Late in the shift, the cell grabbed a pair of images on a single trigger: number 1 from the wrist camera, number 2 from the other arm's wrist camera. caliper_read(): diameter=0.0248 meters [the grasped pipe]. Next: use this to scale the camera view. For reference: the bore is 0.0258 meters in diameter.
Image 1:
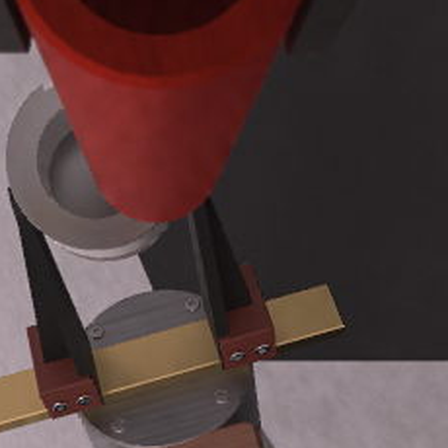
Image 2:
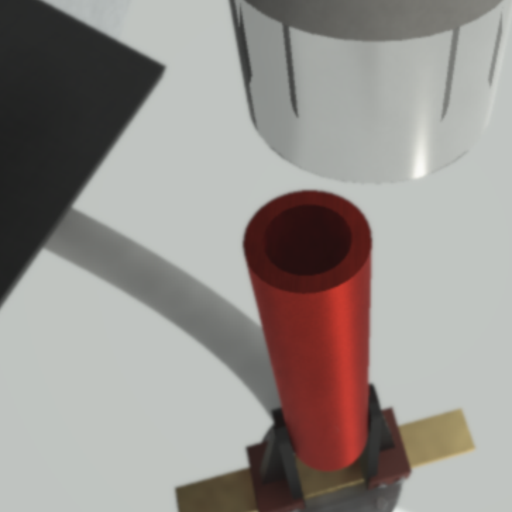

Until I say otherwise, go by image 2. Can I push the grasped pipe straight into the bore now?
Not yet. Move the grasped pipe 12.1 mm right and 7.0 mm away from the camera. Then guide it straight in.
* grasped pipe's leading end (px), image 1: (155, 155)
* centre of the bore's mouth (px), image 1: (95, 158)
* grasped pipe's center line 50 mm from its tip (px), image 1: (156, 91)
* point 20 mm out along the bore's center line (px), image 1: (88, 141)
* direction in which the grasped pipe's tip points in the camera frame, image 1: [0.02, -0.12, 0.99]
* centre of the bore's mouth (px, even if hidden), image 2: (370, 93)
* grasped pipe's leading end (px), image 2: (307, 238)
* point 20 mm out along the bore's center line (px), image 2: (368, 175)
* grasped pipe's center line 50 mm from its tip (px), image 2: (320, 356)
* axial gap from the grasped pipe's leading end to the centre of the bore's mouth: 29.7 mm
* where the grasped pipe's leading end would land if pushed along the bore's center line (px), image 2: (295, 126)
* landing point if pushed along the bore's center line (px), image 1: (155, 179)

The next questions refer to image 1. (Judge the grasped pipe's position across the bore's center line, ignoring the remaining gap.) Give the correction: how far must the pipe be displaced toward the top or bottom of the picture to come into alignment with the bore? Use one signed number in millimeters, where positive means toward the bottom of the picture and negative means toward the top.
-4.4 mm

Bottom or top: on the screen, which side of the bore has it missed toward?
bottom
